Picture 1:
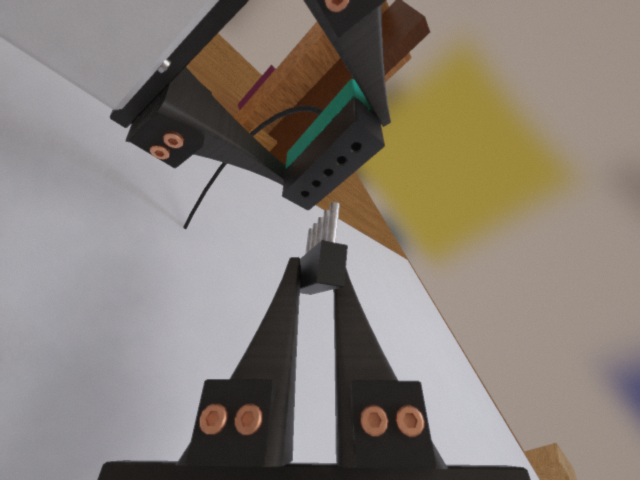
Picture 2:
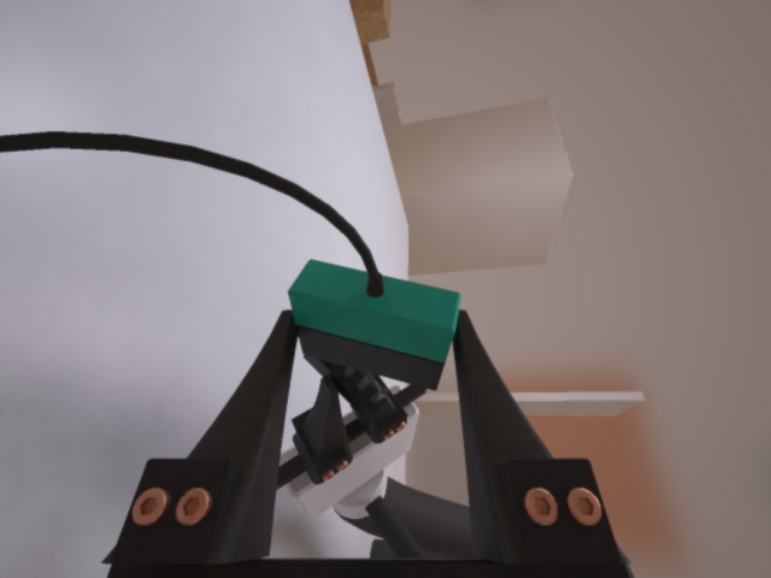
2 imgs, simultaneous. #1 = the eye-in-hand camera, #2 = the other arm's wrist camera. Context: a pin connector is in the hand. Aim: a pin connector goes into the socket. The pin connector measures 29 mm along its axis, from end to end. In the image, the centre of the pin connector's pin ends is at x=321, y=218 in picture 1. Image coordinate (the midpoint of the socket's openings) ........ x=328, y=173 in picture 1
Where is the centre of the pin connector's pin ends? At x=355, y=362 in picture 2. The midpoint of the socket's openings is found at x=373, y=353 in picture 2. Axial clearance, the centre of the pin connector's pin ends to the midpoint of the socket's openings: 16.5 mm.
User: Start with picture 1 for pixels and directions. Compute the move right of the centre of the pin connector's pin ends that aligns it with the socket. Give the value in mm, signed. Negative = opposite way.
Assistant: 2.5
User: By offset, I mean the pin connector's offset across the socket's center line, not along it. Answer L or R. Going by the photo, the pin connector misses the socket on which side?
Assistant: L
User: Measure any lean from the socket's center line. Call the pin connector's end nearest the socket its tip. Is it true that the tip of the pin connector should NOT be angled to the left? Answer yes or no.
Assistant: no
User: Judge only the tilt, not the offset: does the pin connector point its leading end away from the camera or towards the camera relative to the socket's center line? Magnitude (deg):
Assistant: 19.5 degrees towards
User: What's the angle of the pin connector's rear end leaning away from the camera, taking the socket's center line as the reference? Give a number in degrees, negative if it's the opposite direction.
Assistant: 19.5
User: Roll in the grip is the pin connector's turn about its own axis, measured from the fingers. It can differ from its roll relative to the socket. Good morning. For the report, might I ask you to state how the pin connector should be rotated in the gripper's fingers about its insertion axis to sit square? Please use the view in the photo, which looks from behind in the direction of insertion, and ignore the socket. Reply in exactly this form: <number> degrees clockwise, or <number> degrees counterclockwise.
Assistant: 17.4 degrees counterclockwise
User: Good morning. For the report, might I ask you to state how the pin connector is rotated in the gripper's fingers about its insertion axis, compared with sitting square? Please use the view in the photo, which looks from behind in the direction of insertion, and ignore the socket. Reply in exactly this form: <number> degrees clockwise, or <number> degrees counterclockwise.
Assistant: 17.4 degrees clockwise
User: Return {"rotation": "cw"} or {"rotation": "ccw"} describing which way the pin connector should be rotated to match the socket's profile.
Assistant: {"rotation": "cw"}
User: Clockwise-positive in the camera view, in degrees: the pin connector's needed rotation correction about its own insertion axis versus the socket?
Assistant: 21.6°
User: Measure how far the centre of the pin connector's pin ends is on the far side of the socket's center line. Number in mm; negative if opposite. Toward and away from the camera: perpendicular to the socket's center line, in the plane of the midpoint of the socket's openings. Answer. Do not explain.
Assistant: 9.1
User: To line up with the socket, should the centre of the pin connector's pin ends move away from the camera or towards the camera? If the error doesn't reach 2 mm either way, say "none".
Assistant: towards
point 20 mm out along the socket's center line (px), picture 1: x=328, y=209
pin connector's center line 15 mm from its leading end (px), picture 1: x=317, y=254
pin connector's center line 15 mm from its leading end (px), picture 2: x=347, y=373
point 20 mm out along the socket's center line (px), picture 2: x=372, y=381
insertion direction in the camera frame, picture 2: [0.04, -0.69, -0.72]
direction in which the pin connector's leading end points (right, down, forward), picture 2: [0.31, -0.49, -0.82]
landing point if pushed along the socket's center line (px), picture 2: x=354, y=338
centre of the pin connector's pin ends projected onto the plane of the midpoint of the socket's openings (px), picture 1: x=322, y=189
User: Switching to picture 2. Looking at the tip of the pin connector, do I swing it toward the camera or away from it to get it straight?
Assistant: Away
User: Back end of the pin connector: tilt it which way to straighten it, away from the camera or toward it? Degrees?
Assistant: Toward the camera, 13.9°
